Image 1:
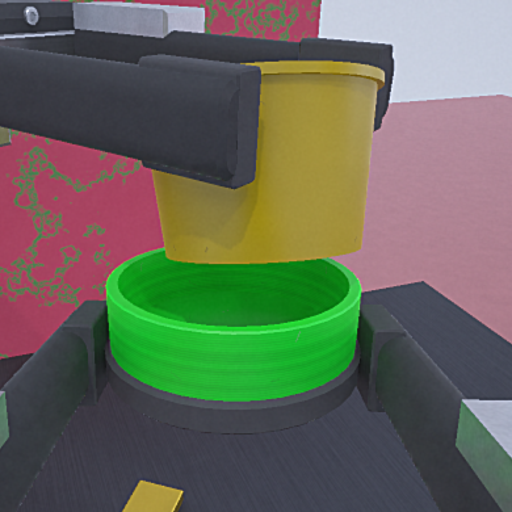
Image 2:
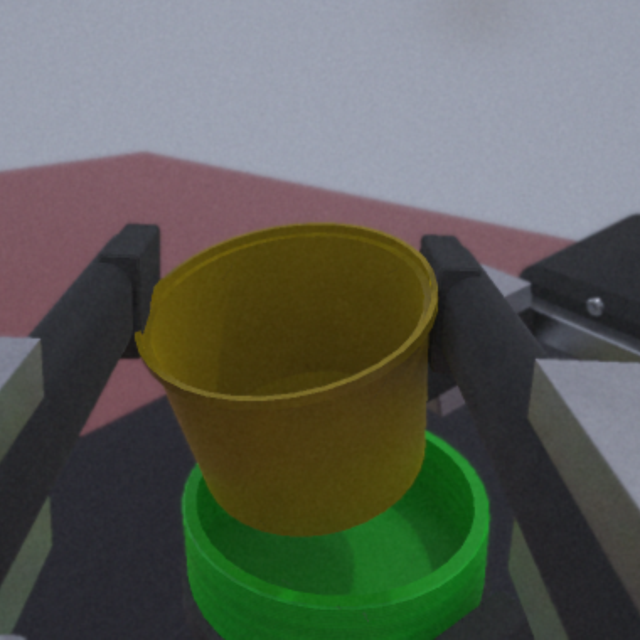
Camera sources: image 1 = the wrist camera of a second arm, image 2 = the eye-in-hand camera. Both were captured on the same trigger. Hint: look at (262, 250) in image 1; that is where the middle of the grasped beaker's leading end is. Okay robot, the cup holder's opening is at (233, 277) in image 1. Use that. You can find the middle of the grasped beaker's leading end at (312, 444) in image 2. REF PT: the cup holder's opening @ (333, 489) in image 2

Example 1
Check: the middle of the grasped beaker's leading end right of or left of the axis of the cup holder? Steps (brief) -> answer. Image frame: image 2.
Leading end at (312, 444), cup holder at (333, 489)
Gap along the axis ≈ 7.0 mm
Pushed straight in, it lands at (312, 472)
Its miss has a component of 20.1 px left
Scale that way ≈ 4.85 px/mm
Offset = 20.1 / 4.85 = 4.1 mm
=> Left
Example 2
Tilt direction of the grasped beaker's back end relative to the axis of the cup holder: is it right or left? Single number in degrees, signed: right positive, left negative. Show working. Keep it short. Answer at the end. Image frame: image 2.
Leading end at (312, 444)
30 mm back along its center line: (289, 328)
If it were straight, that would be at (310, 313)
The difference has a component of 20.6 px left
At about 5.22 px/mm, that's 20.6 / 5.22 = 3.9 mm
Its back end leans asin(3.9 / 30) = 7° that way, so its leading end points right
=> -7
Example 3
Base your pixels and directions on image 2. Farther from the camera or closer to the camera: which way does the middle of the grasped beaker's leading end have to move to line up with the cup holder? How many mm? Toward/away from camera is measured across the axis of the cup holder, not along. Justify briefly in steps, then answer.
Image 2: leading end at (312, 444), cup holder at (333, 489)
Image 1: leading end at (262, 250), cup holder at (233, 277)
Let g be the gap along the axis, d the offset away from image 2's camera, and s the offset to the right in image 2
s ≈ -4.2 mm
In image 2 it looks 8.9 mm out along the axis: 0.79 g + 0.61 d + 0.01 s = 8.9
In image 1 it looks 6.6 mm out along the axis: 0.94 g - 0.2 d - 0.29 s = 6.6
Solving: g = 6.9 mm, d = 5.7 mm
=> Closer, 5.7 mm
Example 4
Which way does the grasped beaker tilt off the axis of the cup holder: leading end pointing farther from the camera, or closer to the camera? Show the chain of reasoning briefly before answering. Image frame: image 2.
If it were straight, the grasped beaker would be seen about 55° from end-on
It's seen about 46° from end-on
Its back end leans 55 - 46 = 9° closer to the camera, so its leading end points farther from the camera
=> Farther
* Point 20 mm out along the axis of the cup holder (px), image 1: (234, 196)
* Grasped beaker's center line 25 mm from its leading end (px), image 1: (258, 141)
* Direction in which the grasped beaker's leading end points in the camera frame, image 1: [0.05, 0.98, 0.21]
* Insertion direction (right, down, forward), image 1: [-0.01, 0.91, 0.41]
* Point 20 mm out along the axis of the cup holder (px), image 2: (332, 404)
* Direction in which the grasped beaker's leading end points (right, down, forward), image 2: [0.17, 0.86, 0.48]
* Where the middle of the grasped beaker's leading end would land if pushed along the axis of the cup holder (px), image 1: (261, 277)
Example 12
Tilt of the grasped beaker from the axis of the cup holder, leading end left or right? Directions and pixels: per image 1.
Right
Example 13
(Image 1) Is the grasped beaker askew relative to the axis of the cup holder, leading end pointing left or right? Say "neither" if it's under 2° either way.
Right
